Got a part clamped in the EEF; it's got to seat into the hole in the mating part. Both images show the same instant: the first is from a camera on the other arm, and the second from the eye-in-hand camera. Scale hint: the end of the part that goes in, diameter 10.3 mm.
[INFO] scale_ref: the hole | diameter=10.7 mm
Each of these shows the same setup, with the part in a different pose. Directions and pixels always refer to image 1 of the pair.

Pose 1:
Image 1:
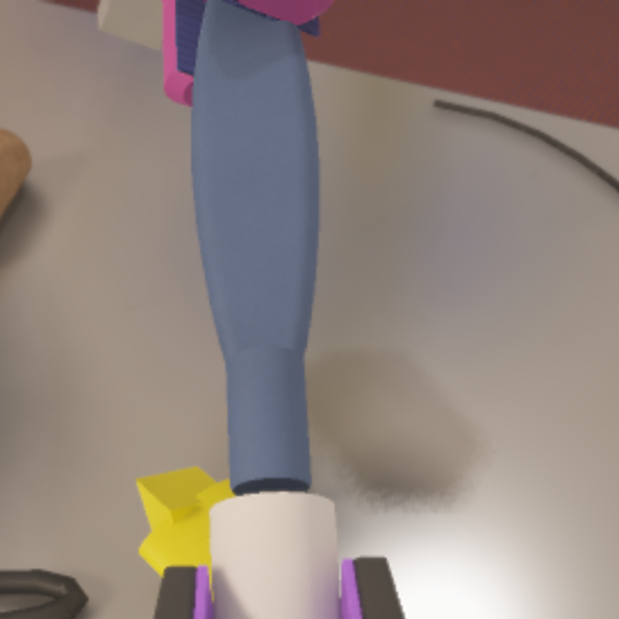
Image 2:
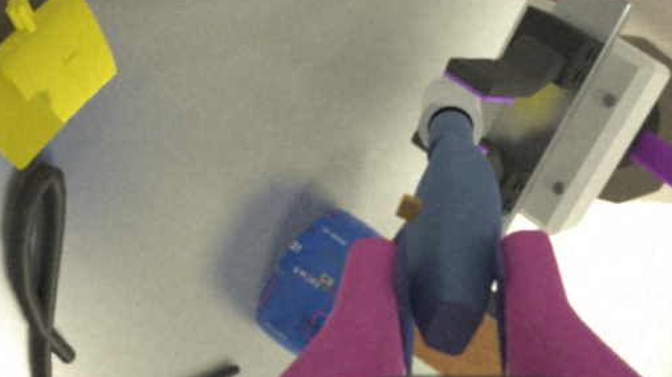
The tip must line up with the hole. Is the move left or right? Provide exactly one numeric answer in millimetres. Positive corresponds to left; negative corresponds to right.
0.0
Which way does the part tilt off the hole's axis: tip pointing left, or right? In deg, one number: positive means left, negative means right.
0
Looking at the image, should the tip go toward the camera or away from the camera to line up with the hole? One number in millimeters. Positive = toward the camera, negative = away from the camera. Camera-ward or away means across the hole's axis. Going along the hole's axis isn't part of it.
0.0
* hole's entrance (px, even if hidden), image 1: [272, 510]
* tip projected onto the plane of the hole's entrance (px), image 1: [272, 510]
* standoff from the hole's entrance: 2.7 mm

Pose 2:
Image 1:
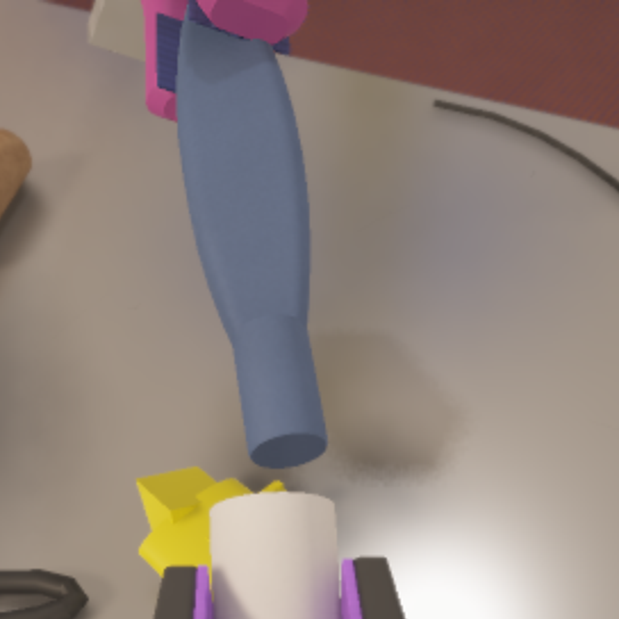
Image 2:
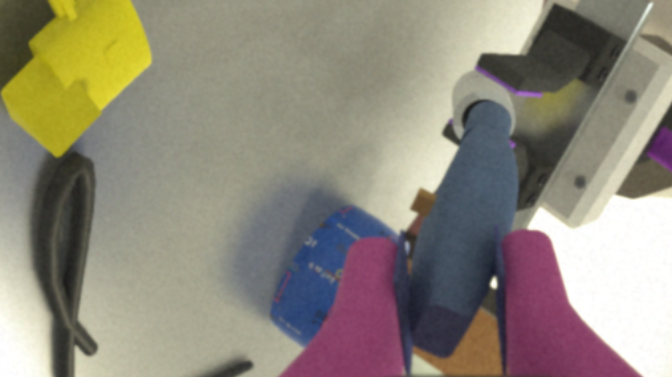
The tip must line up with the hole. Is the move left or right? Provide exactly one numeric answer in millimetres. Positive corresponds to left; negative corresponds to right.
+2.5
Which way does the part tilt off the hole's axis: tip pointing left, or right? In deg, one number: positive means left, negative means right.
-6
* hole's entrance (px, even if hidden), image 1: [272, 510]
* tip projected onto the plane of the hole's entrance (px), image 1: [291, 509]
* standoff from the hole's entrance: 7.6 mm

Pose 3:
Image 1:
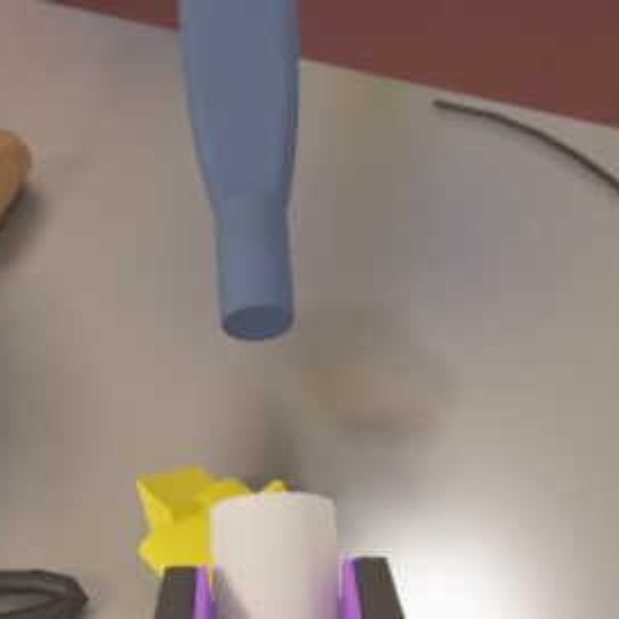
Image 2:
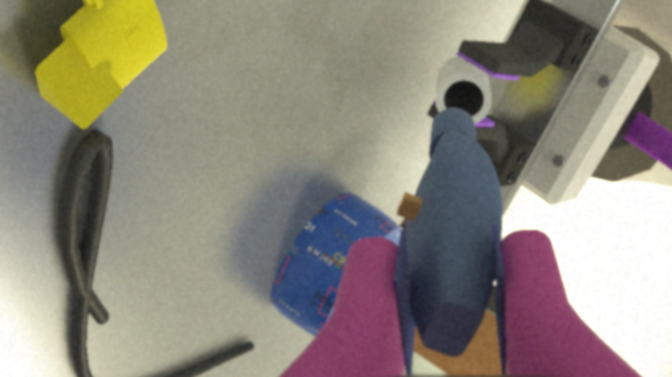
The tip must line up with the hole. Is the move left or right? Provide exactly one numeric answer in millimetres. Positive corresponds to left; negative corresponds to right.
-0.7
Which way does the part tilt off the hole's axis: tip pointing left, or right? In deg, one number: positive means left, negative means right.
-1
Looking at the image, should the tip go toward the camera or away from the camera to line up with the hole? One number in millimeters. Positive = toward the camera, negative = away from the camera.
+3.1
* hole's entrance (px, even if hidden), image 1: [272, 510]
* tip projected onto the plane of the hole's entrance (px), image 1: [266, 516]
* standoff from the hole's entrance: 27.3 mm

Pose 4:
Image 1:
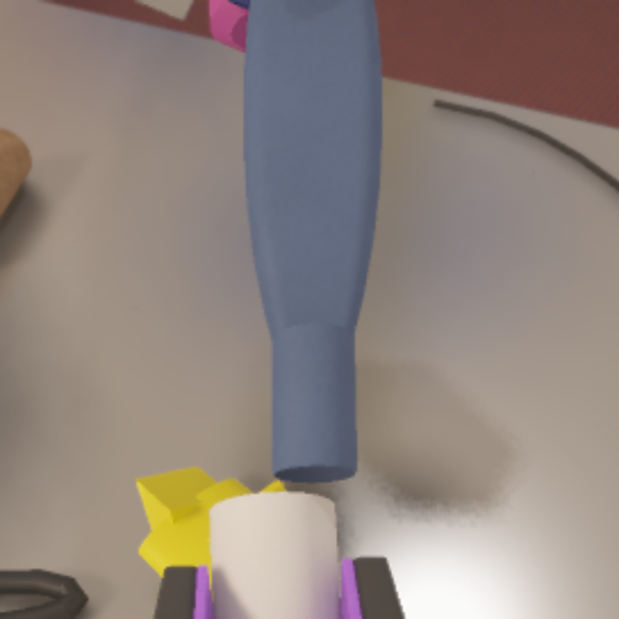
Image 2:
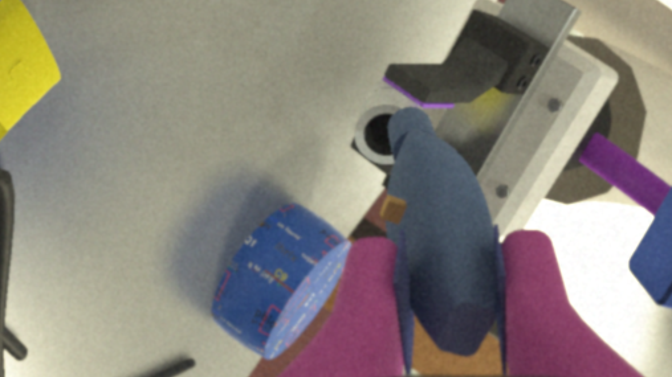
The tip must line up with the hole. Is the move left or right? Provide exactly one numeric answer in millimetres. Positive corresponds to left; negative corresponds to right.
+5.4
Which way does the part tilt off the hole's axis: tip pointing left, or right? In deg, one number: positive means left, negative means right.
+3
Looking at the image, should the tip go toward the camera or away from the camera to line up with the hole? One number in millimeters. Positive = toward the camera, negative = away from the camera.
-3.6
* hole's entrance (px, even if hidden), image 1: [272, 510]
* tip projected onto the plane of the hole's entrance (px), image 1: [315, 499]
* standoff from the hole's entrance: 3.1 mm
